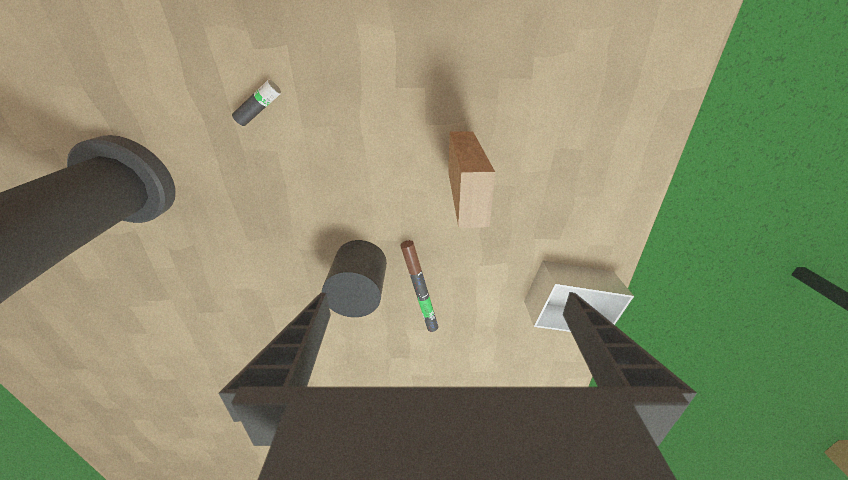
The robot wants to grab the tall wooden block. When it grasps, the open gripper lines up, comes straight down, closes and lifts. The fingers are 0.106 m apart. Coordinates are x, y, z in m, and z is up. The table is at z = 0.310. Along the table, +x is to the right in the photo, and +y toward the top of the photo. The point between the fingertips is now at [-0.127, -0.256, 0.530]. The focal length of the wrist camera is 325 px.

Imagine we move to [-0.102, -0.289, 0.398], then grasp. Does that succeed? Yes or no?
No

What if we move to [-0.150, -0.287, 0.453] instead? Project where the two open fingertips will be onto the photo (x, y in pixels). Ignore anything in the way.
[330, 261] and [481, 261]

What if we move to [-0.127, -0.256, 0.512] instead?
[337, 278] and [551, 277]
